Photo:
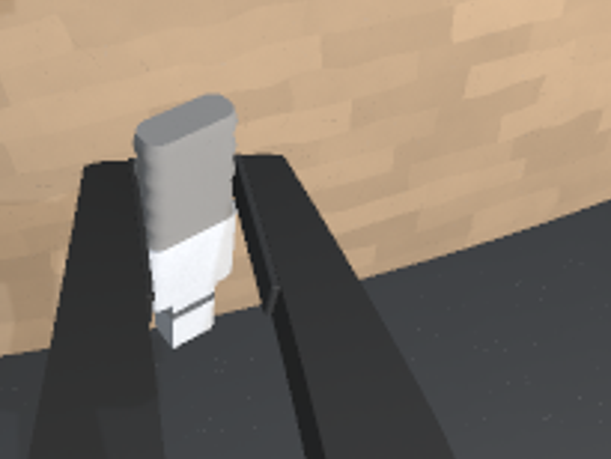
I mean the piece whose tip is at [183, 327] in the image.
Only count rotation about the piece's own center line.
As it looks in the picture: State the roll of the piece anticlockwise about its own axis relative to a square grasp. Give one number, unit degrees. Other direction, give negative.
25.3
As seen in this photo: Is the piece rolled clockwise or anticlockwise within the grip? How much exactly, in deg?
Anticlockwise, 25.3°
